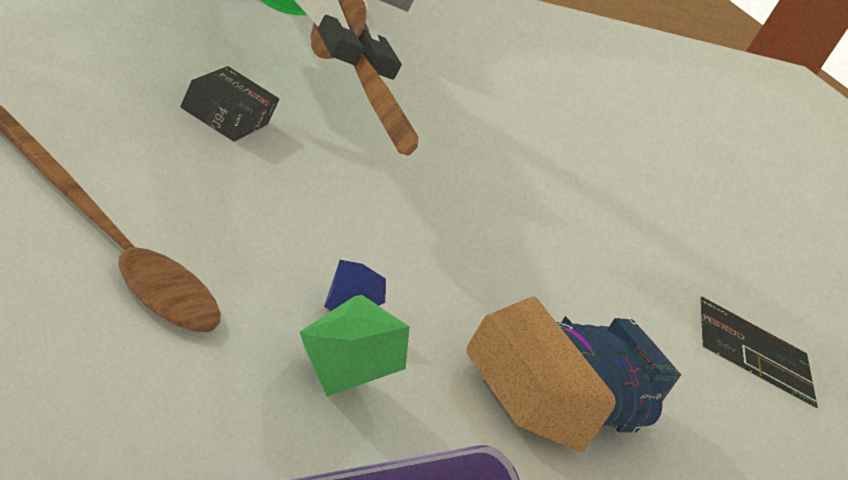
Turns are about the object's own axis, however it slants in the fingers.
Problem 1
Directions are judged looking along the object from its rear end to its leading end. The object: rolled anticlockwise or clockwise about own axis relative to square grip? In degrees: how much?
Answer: 20 degrees anticlockwise
